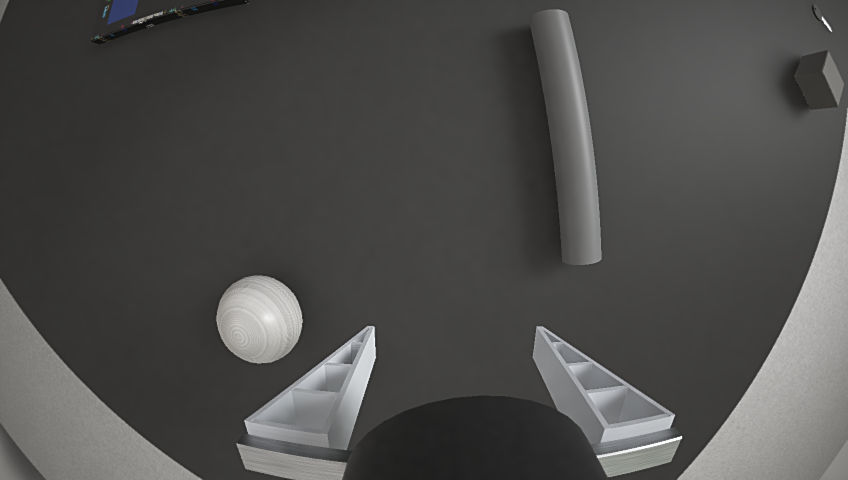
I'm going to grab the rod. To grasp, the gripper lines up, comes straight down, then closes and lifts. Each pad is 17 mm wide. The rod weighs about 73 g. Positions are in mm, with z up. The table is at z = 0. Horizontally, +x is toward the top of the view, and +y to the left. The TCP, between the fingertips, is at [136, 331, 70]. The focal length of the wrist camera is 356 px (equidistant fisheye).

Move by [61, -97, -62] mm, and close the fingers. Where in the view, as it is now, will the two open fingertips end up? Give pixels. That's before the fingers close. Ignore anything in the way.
[547, 204] and [648, 209]

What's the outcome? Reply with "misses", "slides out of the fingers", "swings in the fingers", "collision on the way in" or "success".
success
